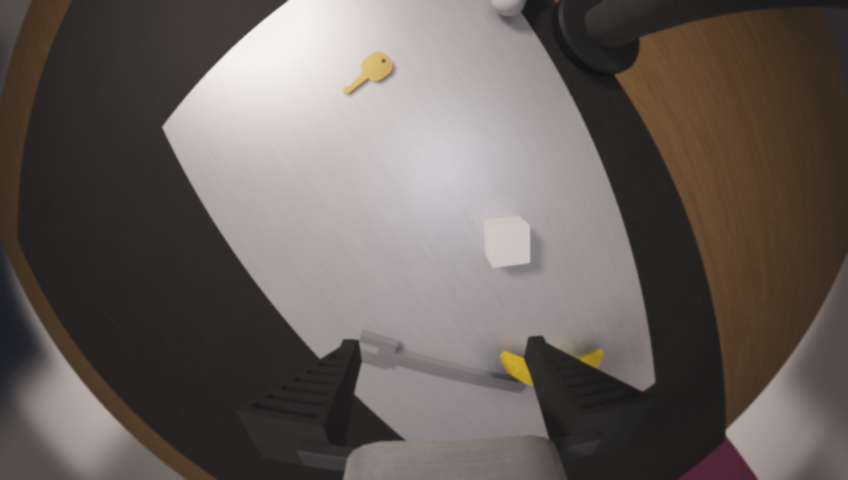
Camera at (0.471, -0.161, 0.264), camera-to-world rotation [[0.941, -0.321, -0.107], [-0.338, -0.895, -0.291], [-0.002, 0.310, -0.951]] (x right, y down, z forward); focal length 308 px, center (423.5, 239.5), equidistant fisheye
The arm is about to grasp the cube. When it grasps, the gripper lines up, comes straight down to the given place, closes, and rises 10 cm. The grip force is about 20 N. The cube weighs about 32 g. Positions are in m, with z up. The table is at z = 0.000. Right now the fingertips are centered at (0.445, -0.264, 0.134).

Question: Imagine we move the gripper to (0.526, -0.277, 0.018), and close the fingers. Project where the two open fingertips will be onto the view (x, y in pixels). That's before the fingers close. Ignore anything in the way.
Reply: (477, 251) and (571, 250)

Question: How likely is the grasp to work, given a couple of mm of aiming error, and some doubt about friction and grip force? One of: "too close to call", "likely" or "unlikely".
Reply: likely

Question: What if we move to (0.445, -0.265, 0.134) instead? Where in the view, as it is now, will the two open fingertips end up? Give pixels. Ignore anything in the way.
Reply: (361, 353) and (525, 350)

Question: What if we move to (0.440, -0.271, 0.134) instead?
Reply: (358, 362) and (518, 360)

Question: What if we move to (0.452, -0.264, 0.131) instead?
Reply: (371, 345) and (534, 341)

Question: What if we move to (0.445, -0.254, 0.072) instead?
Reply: (370, 284) and (498, 283)
